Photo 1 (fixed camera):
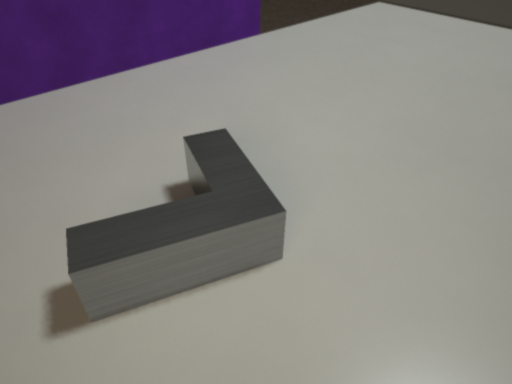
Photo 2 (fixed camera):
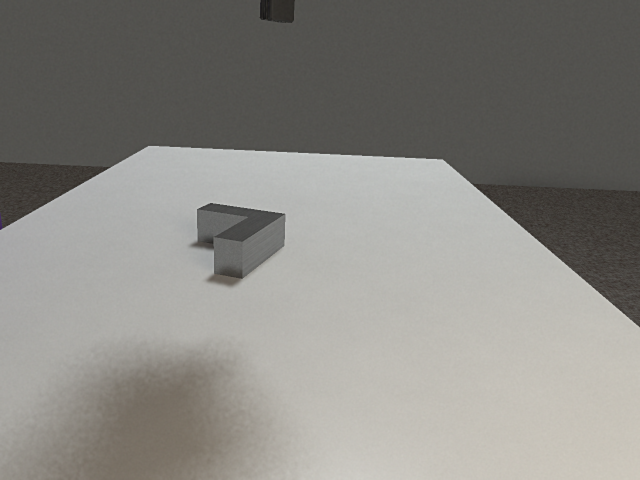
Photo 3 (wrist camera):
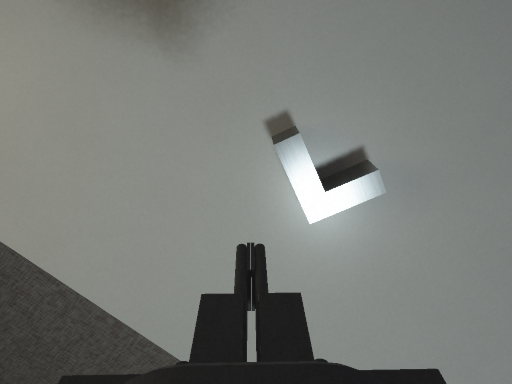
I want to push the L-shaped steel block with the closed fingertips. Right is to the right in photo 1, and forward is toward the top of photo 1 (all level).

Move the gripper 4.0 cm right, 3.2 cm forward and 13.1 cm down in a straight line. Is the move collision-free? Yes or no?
Yes
